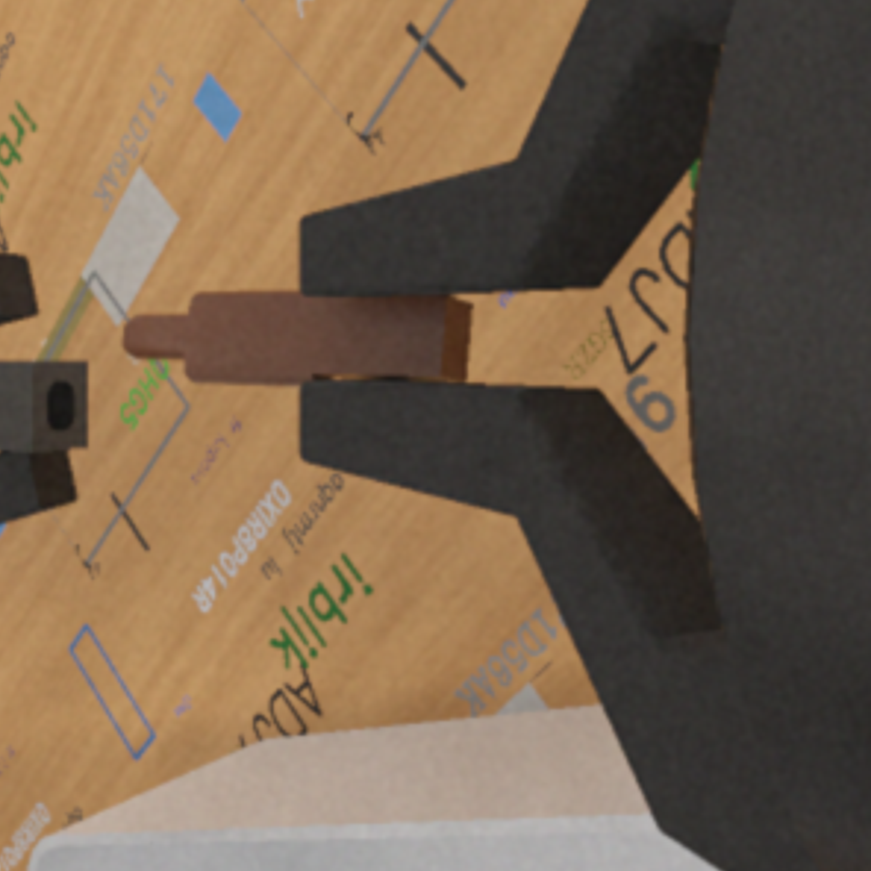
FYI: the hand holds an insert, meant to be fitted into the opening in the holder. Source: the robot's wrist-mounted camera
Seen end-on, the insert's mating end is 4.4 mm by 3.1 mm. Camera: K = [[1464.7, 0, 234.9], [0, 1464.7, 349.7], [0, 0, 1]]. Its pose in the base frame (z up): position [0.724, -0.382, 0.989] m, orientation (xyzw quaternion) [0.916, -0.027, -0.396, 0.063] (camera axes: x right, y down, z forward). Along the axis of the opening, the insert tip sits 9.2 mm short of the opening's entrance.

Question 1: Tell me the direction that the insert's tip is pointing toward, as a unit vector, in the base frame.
[-1.00, 0.02, 0.09]
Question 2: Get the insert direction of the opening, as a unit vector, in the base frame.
[-0.99, 0.02, 0.11]
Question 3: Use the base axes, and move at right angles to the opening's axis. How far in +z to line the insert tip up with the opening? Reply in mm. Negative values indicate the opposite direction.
1.5
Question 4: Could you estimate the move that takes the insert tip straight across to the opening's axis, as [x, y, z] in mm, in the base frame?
[0.1, -6.8, 1.5]
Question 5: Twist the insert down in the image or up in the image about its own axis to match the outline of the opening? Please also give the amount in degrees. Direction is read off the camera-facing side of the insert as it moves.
down, 8 degrees
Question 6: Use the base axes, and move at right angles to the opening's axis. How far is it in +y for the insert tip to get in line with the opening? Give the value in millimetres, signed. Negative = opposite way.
-6.8
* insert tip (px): (130, 336)
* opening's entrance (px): (60, 405)
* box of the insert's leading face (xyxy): [122, 321, 139, 352]
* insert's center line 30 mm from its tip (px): (384, 338)
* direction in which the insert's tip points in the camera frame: [-0.75, -0.01, 0.66]
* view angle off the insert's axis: 45 degrees
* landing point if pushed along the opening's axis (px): (65, 337)
